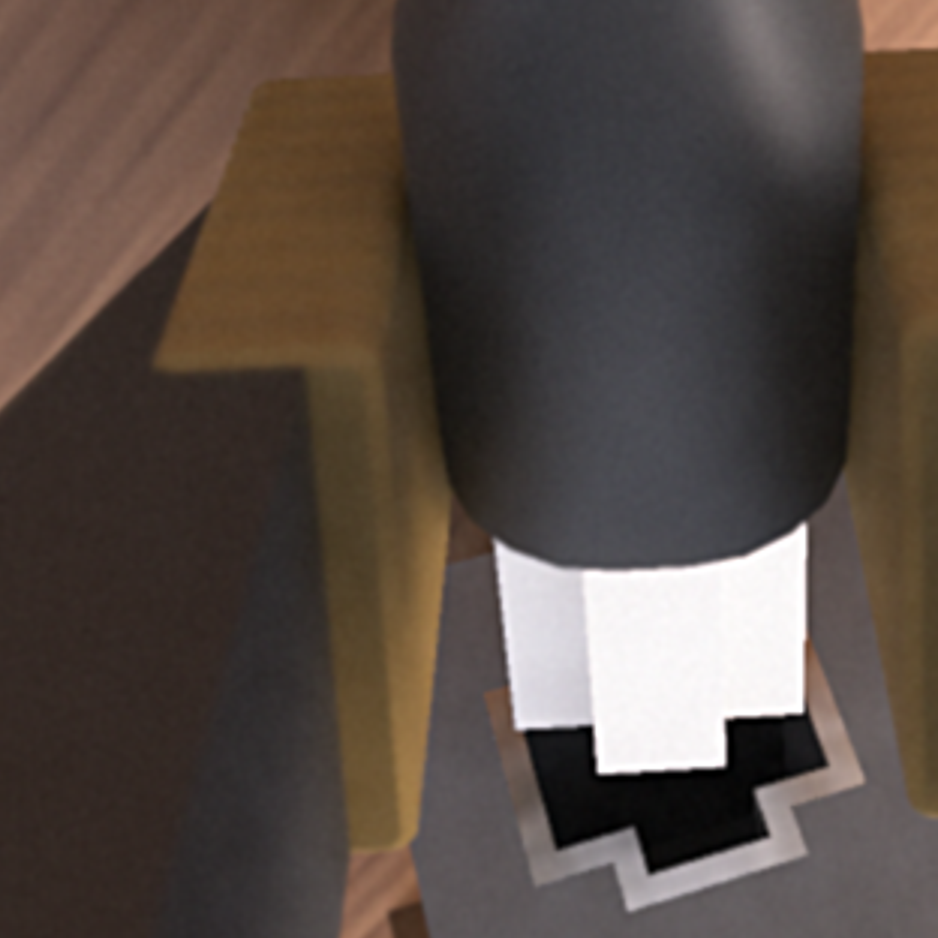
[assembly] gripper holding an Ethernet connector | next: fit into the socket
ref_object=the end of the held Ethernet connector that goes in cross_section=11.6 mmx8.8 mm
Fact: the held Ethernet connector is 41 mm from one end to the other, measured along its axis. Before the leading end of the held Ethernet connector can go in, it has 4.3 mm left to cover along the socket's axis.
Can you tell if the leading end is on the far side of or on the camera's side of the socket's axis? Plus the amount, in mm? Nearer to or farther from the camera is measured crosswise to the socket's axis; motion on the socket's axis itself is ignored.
Far side, 1.4 mm
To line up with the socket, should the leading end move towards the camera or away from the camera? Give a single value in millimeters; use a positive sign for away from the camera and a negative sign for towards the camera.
-1.4
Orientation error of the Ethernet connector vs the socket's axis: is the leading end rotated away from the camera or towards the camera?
Towards
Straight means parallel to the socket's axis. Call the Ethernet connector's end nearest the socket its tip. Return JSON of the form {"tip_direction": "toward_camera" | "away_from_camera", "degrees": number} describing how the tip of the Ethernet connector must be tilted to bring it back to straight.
{"tip_direction": "away_from_camera", "degrees": 2.5}
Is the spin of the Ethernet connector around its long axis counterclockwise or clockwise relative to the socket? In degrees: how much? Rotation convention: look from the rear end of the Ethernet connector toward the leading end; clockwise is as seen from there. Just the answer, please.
Clockwise, 13.8 degrees
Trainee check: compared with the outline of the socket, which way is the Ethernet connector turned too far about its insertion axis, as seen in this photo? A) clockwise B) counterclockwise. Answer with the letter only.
A
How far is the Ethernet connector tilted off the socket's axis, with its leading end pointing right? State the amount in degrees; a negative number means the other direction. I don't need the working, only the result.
-2.1
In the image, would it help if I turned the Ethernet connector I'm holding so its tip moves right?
Yes
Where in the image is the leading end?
[656, 654]
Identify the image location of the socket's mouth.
[671, 737]
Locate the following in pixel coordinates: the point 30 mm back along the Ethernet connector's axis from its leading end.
[632, 131]
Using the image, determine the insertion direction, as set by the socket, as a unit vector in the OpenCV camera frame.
[0.04, 0.74, 0.67]
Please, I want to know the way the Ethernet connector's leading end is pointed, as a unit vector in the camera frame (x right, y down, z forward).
[0.01, 0.78, 0.63]
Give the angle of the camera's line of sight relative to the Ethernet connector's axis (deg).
34.5 degrees
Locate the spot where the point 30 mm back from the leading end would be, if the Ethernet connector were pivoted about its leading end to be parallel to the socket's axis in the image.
[602, 162]
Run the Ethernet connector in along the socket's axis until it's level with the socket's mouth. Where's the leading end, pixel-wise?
[662, 709]
